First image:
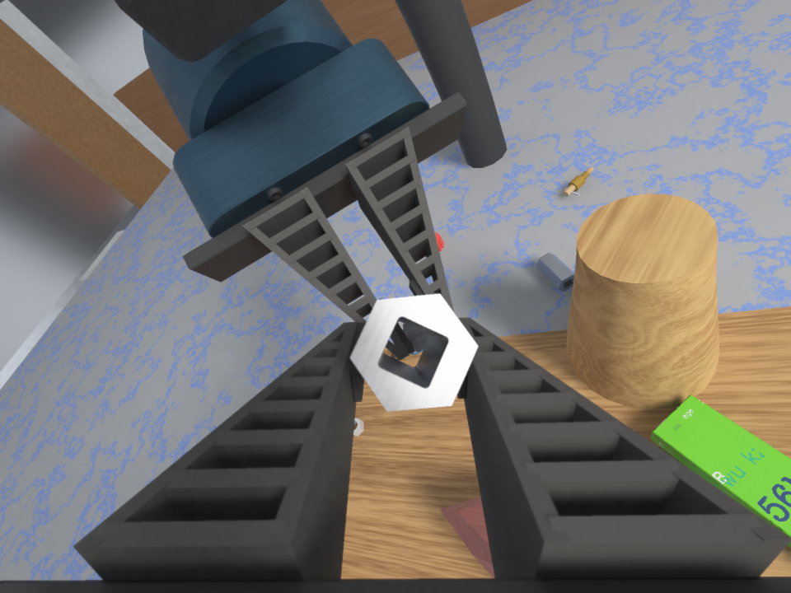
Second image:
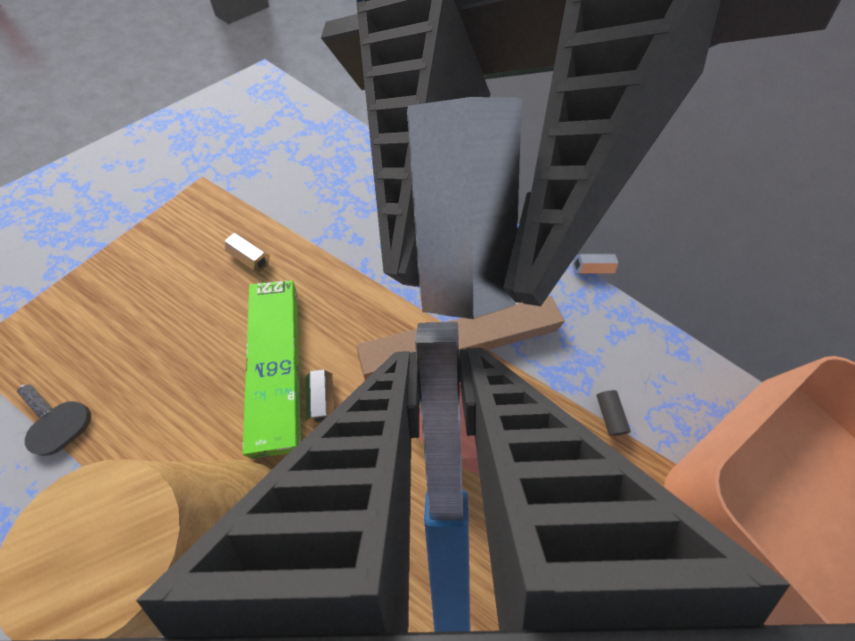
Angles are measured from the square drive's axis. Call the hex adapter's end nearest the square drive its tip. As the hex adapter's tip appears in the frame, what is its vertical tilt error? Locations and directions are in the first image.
Tip tilted up

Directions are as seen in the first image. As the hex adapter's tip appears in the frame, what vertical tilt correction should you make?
Tip tilted down

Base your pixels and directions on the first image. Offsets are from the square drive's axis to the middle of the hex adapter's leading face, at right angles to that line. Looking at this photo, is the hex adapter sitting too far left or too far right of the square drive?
It's sitting too far left.

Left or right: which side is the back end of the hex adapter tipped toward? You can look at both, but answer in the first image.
Right

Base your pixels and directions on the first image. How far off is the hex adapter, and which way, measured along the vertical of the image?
3.9 mm toward the bottom

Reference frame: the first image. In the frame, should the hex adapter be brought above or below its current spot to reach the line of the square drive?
Above
